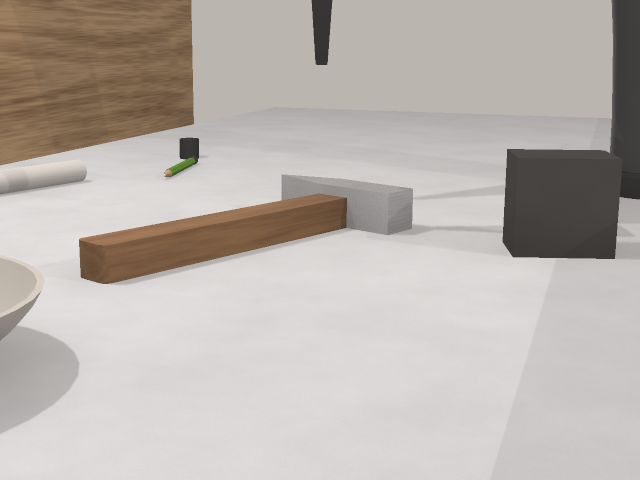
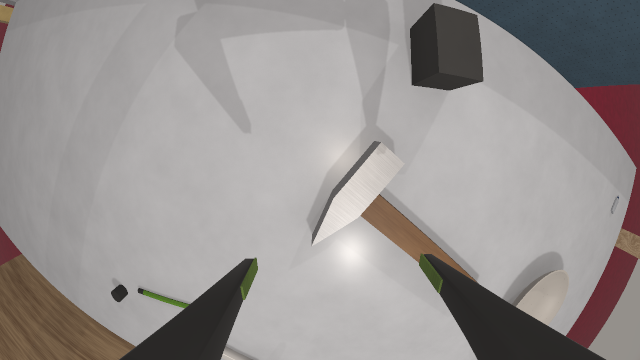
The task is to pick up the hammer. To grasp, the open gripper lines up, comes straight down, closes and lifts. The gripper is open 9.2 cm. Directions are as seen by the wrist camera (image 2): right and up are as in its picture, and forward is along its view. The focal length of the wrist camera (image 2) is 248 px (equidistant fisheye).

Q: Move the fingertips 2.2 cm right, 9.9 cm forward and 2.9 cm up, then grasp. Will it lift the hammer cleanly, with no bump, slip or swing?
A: Yes
